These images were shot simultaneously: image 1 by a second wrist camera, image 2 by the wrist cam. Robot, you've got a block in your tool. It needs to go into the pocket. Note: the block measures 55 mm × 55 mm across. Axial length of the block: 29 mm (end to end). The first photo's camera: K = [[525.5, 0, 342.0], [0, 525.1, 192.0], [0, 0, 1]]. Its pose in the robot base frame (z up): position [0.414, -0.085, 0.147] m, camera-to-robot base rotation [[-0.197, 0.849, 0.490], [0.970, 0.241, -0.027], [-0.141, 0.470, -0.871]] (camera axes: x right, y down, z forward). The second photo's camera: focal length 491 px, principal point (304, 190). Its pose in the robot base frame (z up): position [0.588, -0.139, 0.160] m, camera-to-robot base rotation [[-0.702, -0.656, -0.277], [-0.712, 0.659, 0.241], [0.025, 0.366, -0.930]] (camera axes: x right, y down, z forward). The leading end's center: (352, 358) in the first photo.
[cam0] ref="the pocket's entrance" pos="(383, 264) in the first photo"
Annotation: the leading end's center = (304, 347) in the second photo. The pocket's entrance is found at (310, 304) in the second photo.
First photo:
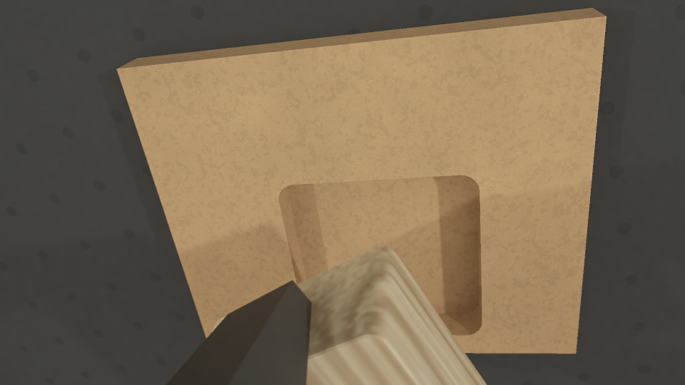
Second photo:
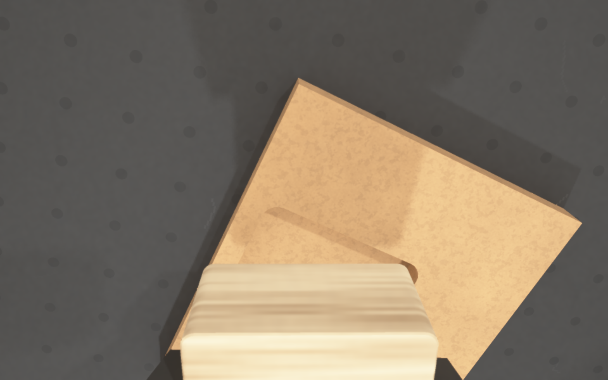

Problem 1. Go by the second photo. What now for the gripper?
Roll the block 25 deg clockwise, as seen from its tail end. Move the block 2 mm right and 9 mm away from the camera. Then slide it straight in.
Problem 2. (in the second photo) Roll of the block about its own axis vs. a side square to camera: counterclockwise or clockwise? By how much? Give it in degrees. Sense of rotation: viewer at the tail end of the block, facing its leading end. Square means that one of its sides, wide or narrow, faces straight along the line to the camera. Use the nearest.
Clockwise, 3 deg
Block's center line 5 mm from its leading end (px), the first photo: (350, 373)
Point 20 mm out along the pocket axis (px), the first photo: (378, 306)
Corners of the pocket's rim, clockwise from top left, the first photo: (275, 185), (479, 173), (482, 335), (307, 335)
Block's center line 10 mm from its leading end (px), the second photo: (305, 372)
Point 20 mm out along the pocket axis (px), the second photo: (312, 340)
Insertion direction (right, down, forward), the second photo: [-0.02, -0.37, 0.93]
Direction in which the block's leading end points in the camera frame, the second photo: [-0.02, -0.37, 0.93]
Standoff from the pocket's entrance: 34 mm
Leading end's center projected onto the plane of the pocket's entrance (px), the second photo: (302, 283)
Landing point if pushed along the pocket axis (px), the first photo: (365, 280)
